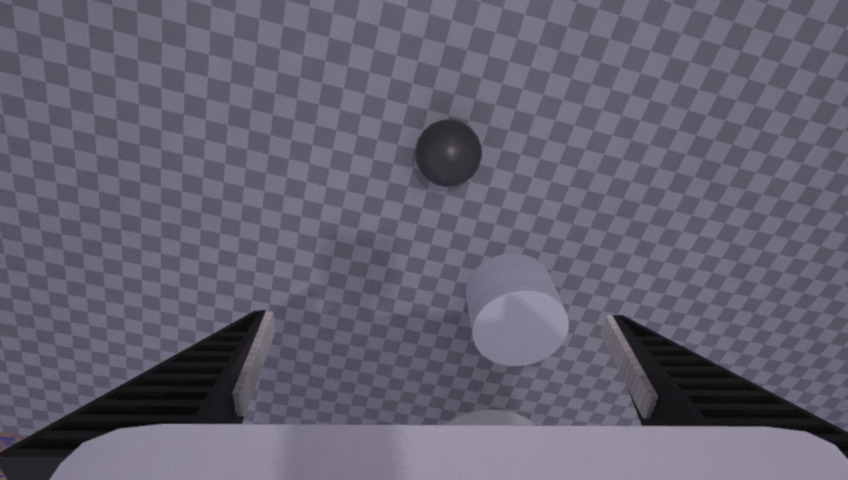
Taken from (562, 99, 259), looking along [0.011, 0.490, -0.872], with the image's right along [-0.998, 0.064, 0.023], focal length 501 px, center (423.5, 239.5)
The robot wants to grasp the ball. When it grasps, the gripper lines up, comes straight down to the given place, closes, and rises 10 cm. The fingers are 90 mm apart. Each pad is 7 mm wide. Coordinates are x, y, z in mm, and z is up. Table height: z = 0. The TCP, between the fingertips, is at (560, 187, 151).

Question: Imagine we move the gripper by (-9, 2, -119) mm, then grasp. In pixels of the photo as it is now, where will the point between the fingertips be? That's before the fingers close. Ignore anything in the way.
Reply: (446, 169)

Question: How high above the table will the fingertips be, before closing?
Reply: 32 mm

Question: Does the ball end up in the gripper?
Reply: No
